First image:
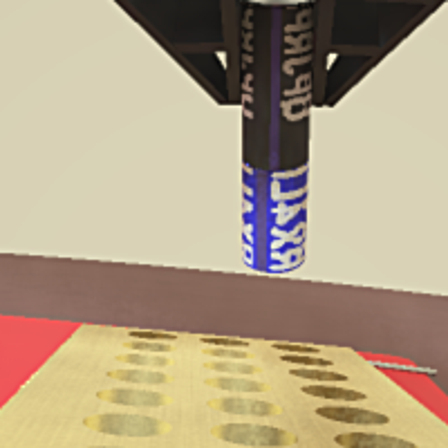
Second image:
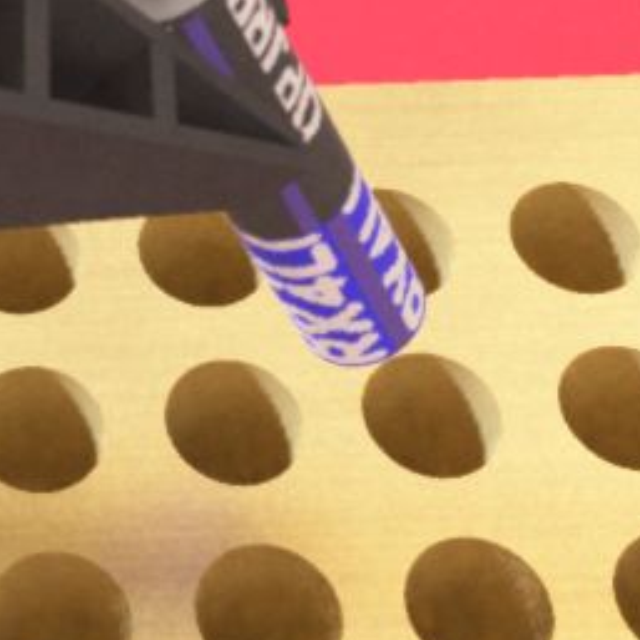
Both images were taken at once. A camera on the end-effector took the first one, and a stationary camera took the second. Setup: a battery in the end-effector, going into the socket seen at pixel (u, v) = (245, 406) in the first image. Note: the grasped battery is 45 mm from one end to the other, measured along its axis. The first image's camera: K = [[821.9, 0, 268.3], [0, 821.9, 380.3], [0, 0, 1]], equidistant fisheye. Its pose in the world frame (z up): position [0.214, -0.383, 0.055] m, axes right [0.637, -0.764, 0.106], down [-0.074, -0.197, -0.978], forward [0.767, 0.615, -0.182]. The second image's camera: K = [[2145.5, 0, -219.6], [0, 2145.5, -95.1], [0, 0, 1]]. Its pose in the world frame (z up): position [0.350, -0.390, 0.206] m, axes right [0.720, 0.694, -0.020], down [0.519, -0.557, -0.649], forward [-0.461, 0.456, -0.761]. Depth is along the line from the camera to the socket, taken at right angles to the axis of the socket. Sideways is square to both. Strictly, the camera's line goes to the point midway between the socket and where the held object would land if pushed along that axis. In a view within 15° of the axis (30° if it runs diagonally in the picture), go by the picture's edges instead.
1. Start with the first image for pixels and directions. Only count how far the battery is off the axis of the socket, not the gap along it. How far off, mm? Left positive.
-2 mm
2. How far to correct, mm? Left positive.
2 mm
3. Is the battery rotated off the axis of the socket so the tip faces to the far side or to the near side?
Far side
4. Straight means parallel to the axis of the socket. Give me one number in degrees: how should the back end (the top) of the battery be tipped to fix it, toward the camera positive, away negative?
-27.7°
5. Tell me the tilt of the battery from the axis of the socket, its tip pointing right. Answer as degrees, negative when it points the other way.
4.7
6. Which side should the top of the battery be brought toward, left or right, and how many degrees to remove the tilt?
Right, 4.7°
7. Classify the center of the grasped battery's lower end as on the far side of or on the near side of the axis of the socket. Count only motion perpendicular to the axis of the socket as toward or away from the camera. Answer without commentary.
Far side
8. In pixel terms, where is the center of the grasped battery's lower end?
(273, 259)
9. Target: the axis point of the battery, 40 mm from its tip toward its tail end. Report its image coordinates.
(277, 23)
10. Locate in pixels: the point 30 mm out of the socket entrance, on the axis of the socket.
(264, 221)
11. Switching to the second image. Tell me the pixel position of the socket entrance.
(234, 421)
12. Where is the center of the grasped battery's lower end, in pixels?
(363, 313)
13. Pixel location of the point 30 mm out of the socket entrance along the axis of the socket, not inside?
(286, 247)
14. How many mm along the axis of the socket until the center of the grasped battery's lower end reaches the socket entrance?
24 mm
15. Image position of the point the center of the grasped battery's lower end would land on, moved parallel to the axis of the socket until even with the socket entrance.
(313, 447)
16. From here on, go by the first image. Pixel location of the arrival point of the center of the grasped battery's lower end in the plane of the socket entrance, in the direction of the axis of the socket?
(258, 399)
